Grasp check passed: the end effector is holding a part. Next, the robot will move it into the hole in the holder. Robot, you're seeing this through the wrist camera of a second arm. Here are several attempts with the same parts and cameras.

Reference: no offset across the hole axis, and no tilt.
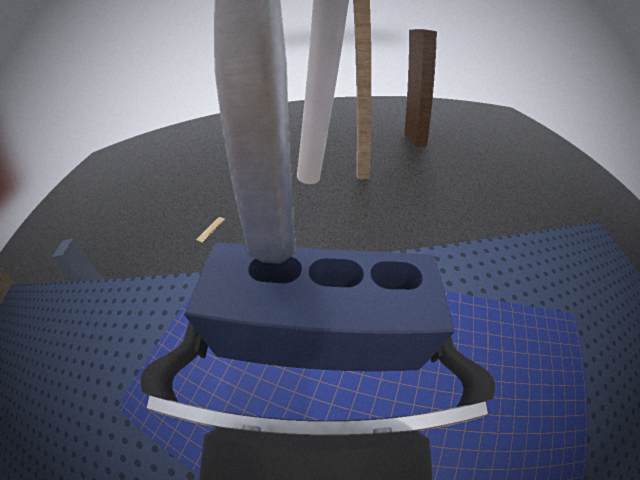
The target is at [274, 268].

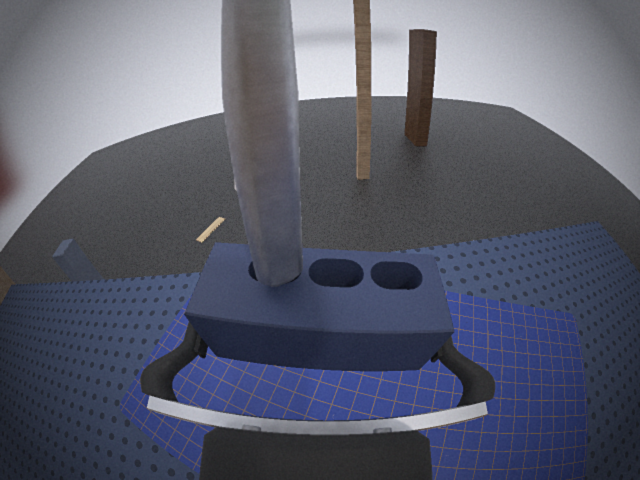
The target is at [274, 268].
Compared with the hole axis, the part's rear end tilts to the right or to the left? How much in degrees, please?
0°

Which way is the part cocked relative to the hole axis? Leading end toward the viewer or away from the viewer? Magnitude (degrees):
0°

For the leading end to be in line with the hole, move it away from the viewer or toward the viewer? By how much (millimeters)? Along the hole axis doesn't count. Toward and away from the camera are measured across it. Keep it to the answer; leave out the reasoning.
Away, 5.0 mm
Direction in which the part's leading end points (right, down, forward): [-0.02, 0.73, 0.69]
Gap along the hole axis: 0.4 mm

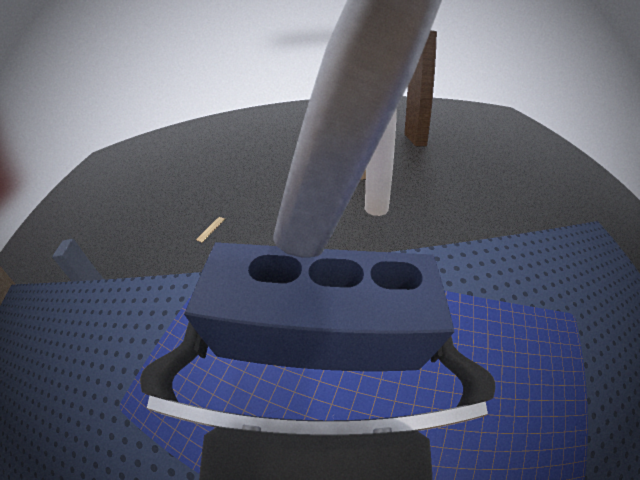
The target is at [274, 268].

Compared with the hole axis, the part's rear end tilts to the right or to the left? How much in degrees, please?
Right, 13°

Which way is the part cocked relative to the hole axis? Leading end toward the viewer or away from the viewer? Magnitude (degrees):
Away, 12°

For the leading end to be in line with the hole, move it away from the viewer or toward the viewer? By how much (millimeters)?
Away, 2.6 mm
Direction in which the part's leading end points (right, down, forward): [-0.28, 0.59, 0.76]
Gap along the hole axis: 11.2 mm

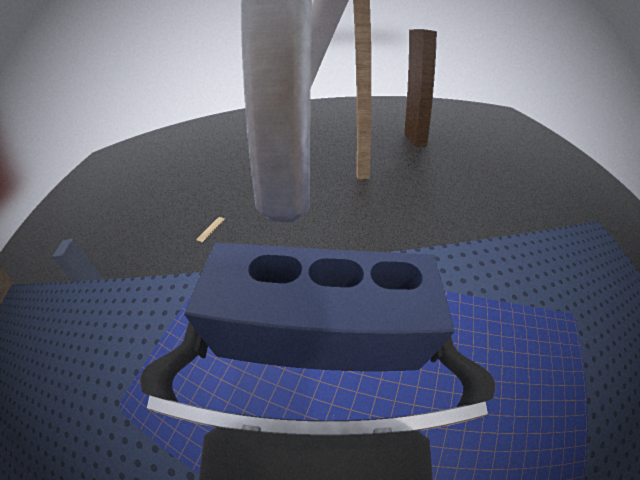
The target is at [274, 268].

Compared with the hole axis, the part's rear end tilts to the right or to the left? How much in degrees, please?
Right, 1°

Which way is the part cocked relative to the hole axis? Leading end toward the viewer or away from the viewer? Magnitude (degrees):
Toward, 4°

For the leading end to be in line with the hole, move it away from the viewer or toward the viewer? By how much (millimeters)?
Toward, 1.4 mm
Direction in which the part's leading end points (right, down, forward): [-0.02, 0.78, 0.63]
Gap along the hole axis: 21.6 mm

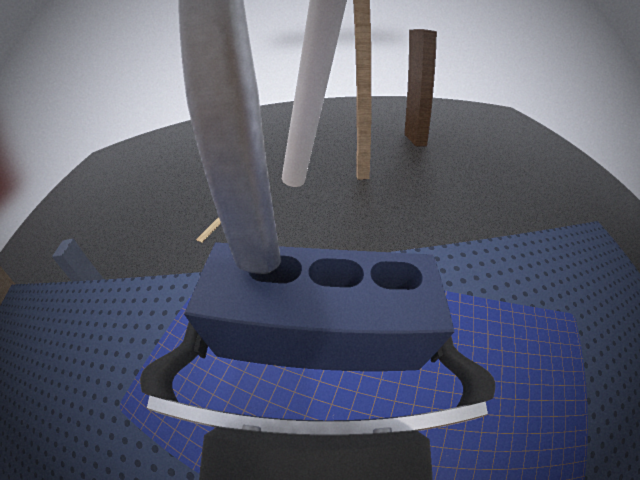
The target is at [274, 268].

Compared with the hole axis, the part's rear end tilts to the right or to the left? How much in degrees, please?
Left, 1°

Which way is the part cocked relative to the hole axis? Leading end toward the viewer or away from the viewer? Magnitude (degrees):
Away, 4°
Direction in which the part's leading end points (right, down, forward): [-0.01, 0.68, 0.73]
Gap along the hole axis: 0.8 mm
